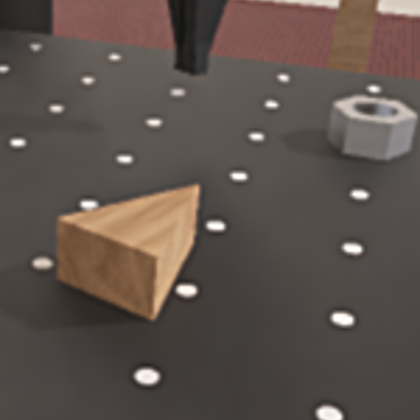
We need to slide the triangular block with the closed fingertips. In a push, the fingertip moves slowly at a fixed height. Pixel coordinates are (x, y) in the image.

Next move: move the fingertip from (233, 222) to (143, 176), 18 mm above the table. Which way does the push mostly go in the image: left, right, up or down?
left

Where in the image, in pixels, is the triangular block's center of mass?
(137, 248)

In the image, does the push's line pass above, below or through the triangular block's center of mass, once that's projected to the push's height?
Above it

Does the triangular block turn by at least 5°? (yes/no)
yes
